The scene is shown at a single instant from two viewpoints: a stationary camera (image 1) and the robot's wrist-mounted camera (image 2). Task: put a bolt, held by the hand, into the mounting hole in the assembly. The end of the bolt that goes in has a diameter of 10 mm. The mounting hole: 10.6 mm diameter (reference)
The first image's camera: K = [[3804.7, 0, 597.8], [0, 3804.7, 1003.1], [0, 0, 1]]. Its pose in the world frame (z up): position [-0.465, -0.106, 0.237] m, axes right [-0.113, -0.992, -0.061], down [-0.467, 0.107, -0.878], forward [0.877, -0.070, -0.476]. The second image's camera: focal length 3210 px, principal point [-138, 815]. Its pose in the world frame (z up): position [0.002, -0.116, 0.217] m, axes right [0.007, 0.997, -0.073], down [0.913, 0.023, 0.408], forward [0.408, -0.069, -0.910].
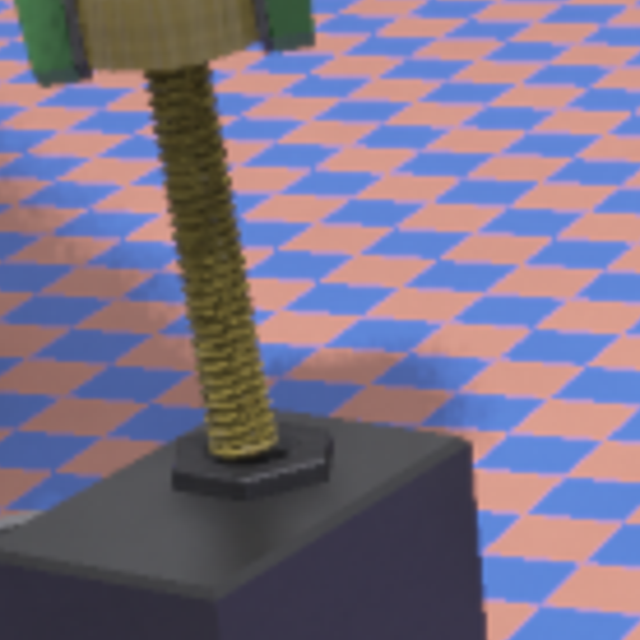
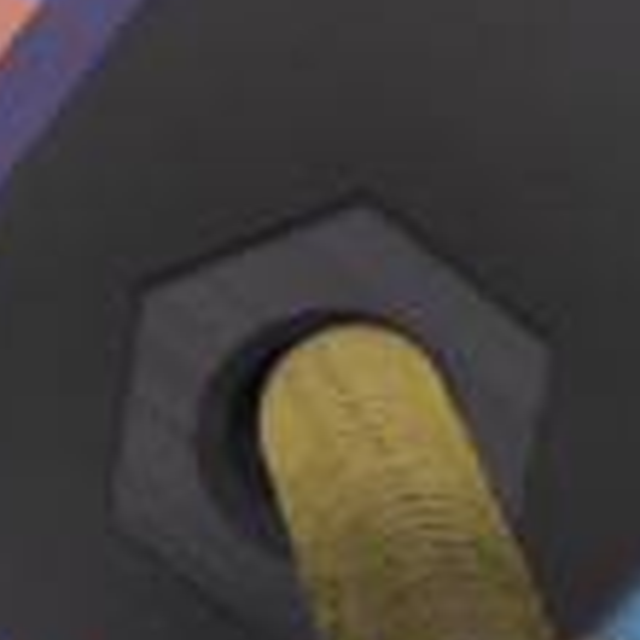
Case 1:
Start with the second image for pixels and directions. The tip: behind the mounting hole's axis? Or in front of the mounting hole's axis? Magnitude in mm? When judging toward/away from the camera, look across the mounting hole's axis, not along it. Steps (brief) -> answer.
The second image: tip at [352, 412], mounting hole at [327, 439]
The first image: tip at [243, 445], mounting hole at [251, 448]
Let g be the gap along the axis, d the offset away from the second image's camera, and s the offset to the right in the second image
s ≈ 1.5 mm
In the second image it looks -1.1 mm out along the axis: 0.31 g + 0.95 d - 0.01 s = -1.1
In the first image it looks 0.4 mm out along the axis: 0.94 g + 0.33 d - 0.08 s = 0.4
Solving: g = 1.1 mm, d = -1.5 mm
Final answer: In front, 1.5 mm
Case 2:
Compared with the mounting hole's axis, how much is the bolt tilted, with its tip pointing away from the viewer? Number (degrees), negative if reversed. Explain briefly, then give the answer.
Tip at [352, 412]
20 mm back along its center line: [404, 559]
If it were straight, that would be at [380, 536]
The difference has a component of 27.9 px away from the viewer
At about 19.97 px/mm, that's 27.9 / 19.97 = 1.4 mm
Its tail end leans asin(1.4 / 20) = 4° that way, so its tip points toward the viewer
Final answer: -4
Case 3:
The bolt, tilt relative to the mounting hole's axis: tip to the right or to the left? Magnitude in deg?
Left, 3°
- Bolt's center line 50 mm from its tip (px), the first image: [181, 94]
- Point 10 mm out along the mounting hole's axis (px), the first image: [244, 381]
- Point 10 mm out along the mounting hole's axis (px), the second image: [339, 498]
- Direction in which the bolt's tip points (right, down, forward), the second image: [0.01, -0.46, 0.89]
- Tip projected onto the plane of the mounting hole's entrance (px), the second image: [350, 406]
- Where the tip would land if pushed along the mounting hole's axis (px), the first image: [244, 453]
